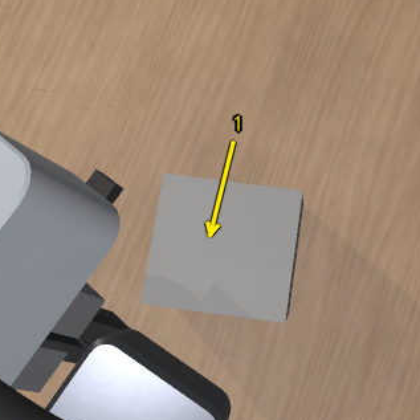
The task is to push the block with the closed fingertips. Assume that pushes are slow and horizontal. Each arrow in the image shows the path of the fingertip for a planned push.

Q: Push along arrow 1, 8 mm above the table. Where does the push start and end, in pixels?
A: From (233, 142) to (210, 234)

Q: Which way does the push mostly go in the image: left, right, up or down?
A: down

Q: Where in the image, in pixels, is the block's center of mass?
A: (230, 248)

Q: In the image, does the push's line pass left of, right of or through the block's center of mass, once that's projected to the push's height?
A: Left of it

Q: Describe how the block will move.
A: It slides, and turns counterclockwise by about 40° (seen from above).
